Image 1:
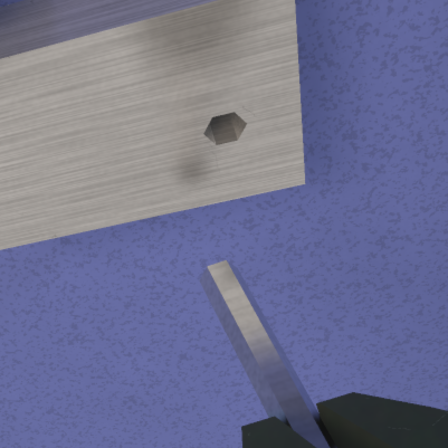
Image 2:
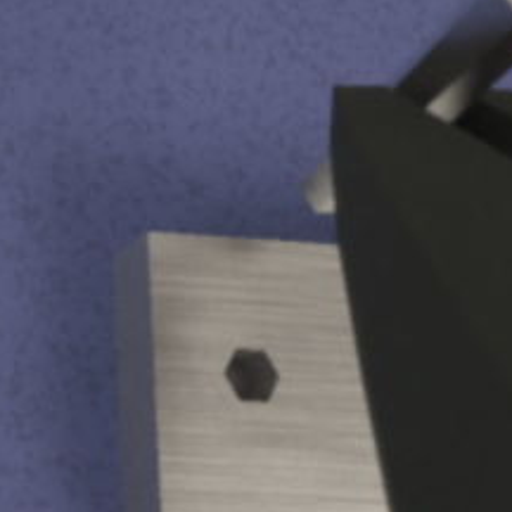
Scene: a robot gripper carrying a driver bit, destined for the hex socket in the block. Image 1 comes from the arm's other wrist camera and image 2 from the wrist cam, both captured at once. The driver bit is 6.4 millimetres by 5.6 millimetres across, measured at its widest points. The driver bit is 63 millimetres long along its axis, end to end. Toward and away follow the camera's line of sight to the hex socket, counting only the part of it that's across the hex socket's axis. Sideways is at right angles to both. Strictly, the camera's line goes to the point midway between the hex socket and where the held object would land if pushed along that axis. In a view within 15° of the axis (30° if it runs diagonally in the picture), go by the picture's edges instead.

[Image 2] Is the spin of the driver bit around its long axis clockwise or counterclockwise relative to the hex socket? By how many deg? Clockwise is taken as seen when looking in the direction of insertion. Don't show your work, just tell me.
0°

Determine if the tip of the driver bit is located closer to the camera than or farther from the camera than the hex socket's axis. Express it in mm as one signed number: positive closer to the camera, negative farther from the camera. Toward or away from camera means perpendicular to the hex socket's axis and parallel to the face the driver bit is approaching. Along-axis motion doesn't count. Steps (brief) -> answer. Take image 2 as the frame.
Image 2: tip at [327, 188], hex socket at [251, 375]
Image 1: tip at [217, 272], hex socket at [225, 128]
Let g be the gap along the axis, d the offset away from image 2's camera, and s the offset downward in image 2
s ≈ -15.0 mm
In image 2 it looks 15.2 mm out along the axis: 0.39 g + 0.92 d + 0.1 s = 15.2
In image 1 it looks 22.1 mm out along the axis: 0.65 g + 0.23 d - 0.73 s = 22.1
Solving: g = 12.6 mm, d = 12.8 mm
So: -12.8

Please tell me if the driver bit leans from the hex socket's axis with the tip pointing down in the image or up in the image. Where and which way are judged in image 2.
down

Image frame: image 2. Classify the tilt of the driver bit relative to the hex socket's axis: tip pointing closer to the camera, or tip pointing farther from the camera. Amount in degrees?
farther, 9°

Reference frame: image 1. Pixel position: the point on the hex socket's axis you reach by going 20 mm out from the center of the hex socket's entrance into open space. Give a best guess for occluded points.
[251, 214]

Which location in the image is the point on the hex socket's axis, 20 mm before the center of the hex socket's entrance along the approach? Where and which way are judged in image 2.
[324, 352]

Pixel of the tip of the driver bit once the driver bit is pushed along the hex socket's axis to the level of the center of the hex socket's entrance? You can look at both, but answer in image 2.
[283, 212]

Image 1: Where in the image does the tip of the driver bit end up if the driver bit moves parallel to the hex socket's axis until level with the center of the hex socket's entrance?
[204, 220]

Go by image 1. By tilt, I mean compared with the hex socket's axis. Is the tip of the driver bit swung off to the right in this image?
No.

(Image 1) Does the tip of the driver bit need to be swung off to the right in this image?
Yes.
